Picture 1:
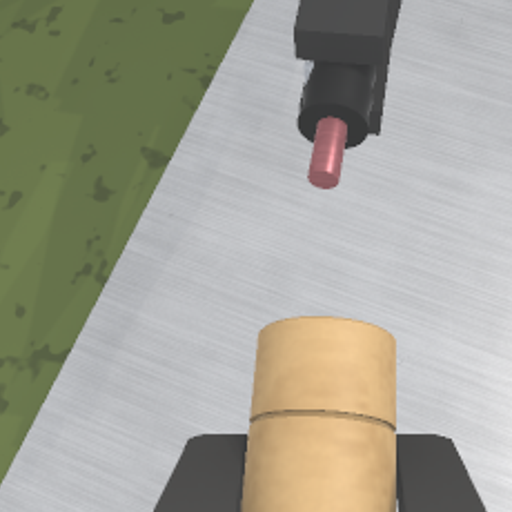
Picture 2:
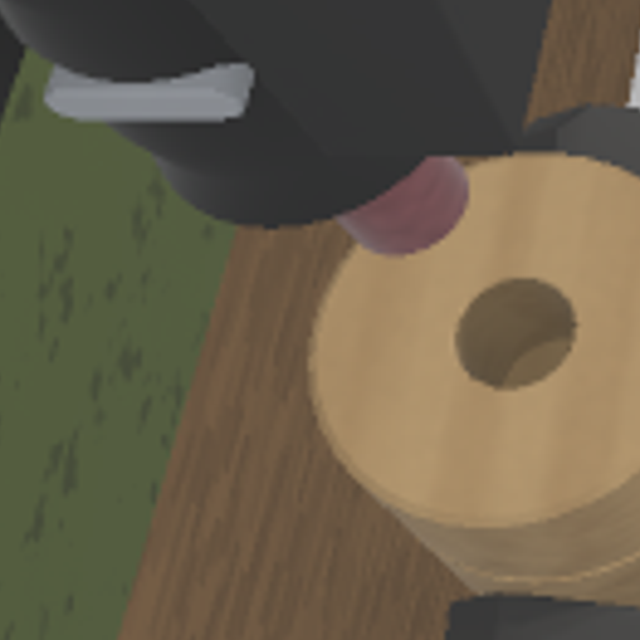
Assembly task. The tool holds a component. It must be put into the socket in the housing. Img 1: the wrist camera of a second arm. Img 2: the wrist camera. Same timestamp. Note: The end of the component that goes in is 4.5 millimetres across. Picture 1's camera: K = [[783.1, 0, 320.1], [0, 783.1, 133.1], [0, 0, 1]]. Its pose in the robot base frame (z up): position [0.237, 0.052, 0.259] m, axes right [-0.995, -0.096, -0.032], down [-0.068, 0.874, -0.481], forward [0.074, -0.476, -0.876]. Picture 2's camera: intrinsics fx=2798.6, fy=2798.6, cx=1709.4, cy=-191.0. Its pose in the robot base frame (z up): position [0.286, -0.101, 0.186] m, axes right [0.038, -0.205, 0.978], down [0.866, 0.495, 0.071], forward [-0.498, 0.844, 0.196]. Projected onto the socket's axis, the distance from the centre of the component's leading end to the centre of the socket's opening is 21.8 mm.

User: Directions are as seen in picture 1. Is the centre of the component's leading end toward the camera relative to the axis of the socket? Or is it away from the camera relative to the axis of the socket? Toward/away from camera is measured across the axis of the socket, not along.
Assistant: toward
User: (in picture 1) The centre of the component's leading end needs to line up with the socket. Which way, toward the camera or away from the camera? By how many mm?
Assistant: away, 1 mm
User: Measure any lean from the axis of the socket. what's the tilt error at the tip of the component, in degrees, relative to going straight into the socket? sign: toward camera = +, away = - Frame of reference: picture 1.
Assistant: +7°
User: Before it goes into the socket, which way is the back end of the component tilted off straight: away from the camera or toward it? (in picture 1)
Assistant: The back end is tilted 7° away from the camera.
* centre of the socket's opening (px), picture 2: (514, 332)
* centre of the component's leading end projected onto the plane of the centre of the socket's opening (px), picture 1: (314, 334)
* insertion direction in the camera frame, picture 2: [-0.16, 0.46, 0.87]
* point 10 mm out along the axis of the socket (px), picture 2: (463, 261)
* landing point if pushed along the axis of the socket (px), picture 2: (531, 367)
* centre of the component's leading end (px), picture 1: (323, 180)
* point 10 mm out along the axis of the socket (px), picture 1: (330, 262)
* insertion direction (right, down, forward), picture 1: [-0.05, 0.85, -0.52]
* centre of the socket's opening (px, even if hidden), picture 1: (327, 337)
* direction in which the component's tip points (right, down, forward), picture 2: [-0.03, 0.54, 0.84]
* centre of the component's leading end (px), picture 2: (410, 203)
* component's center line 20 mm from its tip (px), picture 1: (341, 75)
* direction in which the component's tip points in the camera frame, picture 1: [-0.14, 0.77, -0.62]
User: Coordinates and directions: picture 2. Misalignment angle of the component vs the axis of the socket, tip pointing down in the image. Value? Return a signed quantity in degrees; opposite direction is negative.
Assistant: 5
